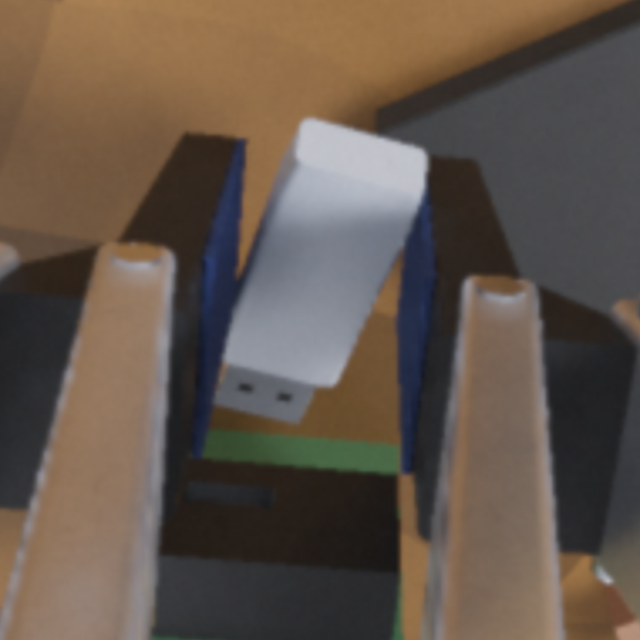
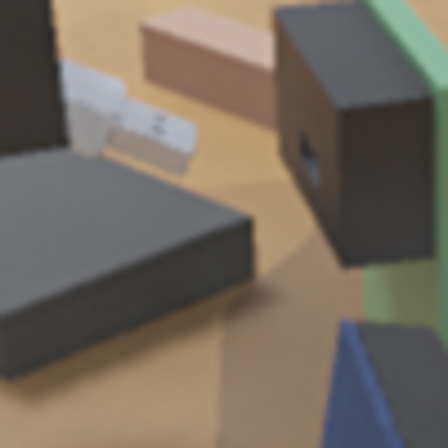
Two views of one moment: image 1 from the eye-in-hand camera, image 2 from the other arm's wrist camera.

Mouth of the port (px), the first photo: (229, 495)
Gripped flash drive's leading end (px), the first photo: (258, 401)
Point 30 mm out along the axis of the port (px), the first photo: (242, 306)
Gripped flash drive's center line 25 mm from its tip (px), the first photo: (303, 294)
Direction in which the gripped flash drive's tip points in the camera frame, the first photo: [-0.30, 0.61, 0.73]
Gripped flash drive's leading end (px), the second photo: (190, 152)
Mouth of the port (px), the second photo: (308, 157)
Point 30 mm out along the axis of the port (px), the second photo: (103, 183)
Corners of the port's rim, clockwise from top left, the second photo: (298, 125), (317, 157), (318, 190), (300, 158)
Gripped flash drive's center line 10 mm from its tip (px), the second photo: (126, 126)
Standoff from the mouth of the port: 16.7 mm
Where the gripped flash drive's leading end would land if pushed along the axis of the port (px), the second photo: (303, 137)
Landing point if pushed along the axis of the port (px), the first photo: (250, 504)
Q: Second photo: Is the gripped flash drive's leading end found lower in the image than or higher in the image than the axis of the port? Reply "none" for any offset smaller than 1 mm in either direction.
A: Higher
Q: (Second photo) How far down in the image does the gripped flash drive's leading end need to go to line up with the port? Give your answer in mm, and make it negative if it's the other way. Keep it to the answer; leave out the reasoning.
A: +2.9
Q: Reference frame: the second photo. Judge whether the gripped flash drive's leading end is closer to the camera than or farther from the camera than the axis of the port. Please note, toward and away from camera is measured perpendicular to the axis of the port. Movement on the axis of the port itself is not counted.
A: Farther
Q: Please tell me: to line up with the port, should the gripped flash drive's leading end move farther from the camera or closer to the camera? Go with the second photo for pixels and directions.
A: Closer
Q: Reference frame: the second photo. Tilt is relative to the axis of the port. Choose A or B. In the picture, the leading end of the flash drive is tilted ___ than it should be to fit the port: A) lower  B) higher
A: A
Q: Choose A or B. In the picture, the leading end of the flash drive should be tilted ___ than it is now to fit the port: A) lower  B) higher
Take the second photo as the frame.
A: B
